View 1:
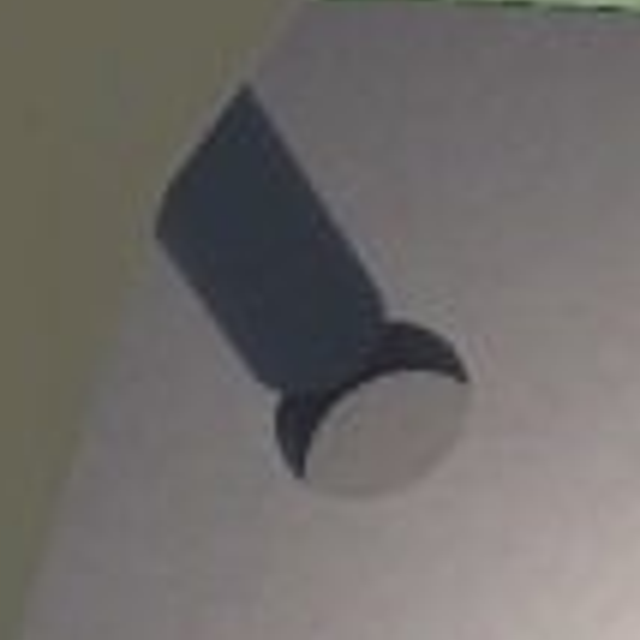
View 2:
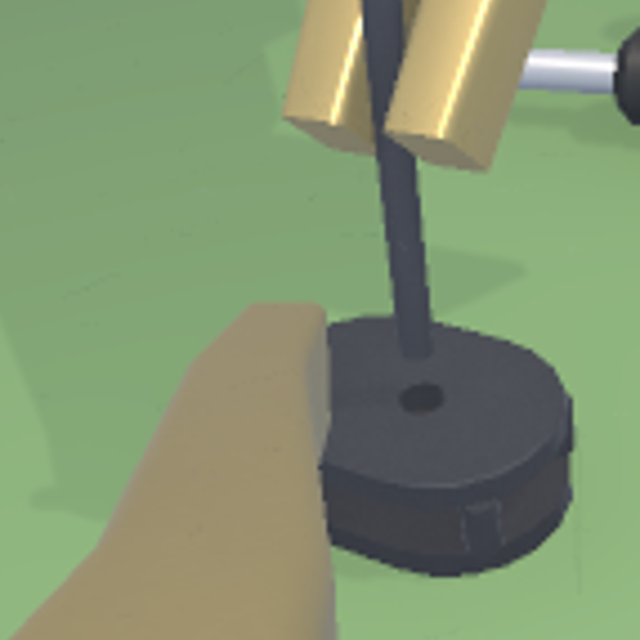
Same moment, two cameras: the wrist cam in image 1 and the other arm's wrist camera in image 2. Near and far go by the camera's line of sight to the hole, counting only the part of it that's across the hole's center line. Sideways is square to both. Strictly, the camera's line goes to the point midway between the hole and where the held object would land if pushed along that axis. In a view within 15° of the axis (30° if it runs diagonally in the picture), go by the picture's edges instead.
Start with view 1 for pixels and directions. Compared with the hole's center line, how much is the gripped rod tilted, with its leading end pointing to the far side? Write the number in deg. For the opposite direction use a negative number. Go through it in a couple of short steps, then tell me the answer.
If it were straight, the gripped rod would be seen about 30° from end-on
It's seen about 33° from end-on
Its top leans 33 - 30 = 3° to the far side, so its leading end points to the near side
=> -3
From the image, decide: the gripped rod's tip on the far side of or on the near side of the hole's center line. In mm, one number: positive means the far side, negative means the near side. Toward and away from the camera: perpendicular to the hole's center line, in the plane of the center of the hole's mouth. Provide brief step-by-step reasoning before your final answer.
View 1: leading end at [313, 328], hole at [372, 409]
View 2: leading end at [416, 349], hole at [422, 398]
Let g be the gap along the axis, d the offset away from view 1's camera, and s the offset to the right in view 1
s ≈ -0.3 mm
In view 1 it looks 3.2 mm out along the axis: 0.48 g + 0.88 d = 3.2
In view 2 it looks 6.6 mm out along the axis: 0.78 g - 0.62 d - 0.03 s = 6.6
Solving: g = 7.9 mm, d = -0.7 mm
=> -0.7
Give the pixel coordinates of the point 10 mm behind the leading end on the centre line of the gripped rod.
[216, 183]
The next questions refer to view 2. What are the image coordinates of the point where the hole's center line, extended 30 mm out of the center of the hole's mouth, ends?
[392, 210]
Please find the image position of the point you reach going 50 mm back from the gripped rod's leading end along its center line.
[381, 7]
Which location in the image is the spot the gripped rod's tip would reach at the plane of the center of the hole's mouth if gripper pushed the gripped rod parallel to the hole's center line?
[424, 395]
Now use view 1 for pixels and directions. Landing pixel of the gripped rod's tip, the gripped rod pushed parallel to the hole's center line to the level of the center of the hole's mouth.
[371, 428]
